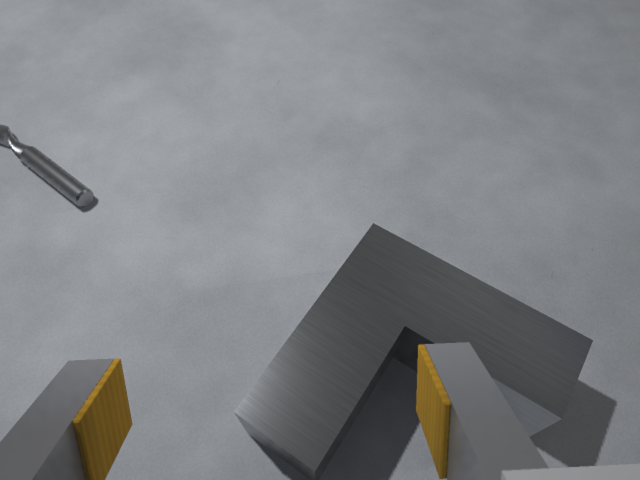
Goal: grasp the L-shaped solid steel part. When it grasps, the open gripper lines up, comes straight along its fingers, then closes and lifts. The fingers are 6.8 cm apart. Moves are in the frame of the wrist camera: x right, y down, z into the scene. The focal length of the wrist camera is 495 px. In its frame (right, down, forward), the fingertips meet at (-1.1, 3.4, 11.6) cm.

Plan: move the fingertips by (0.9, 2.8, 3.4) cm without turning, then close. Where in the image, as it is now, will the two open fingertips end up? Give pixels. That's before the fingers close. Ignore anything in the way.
(202, 450) and (426, 439)

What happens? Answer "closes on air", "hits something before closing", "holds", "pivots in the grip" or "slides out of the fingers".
slides out of the fingers

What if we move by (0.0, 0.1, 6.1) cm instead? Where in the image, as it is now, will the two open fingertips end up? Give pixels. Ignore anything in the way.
(193, 343) and (383, 334)

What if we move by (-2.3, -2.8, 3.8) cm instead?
(99, 263) and (318, 254)
